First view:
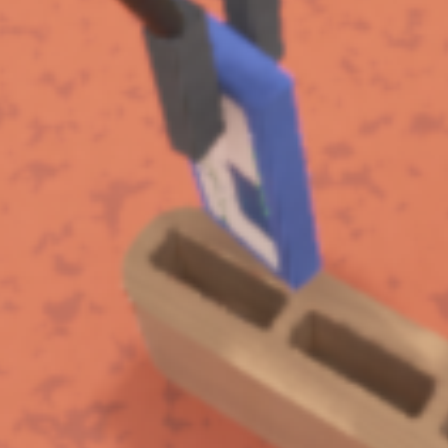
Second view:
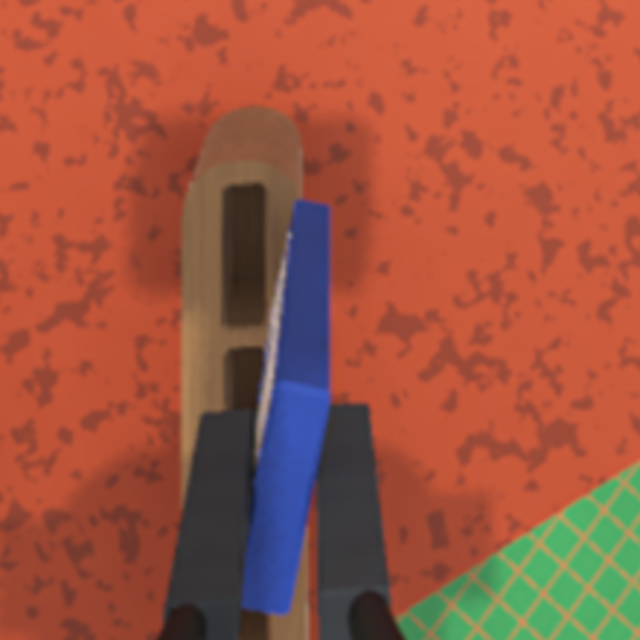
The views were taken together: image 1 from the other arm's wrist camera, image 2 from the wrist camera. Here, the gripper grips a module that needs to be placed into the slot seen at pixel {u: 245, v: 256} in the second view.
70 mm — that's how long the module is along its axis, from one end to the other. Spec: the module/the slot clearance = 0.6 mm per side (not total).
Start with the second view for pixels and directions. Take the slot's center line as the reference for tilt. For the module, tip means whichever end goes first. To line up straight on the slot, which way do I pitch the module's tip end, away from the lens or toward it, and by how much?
Toward the lens, 2°
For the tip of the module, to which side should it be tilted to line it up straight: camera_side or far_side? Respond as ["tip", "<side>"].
["tip", "camera_side"]
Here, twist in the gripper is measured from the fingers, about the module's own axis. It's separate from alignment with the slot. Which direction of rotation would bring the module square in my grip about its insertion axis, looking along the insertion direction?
Counterclockwise
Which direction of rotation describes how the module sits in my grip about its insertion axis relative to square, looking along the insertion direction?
Clockwise
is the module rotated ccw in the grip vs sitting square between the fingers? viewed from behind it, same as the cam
no
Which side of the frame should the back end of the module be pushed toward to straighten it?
Right
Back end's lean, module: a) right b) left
b
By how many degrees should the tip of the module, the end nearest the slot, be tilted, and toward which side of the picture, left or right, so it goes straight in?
2° to the left
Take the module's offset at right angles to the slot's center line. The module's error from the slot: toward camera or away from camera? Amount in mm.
Away from camera, 1.8 mm.
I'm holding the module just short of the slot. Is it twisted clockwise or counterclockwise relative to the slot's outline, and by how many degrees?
Clockwise, 13 degrees.
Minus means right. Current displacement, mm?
-13.6 mm
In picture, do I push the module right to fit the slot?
No
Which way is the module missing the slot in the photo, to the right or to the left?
It's missing it to the right.
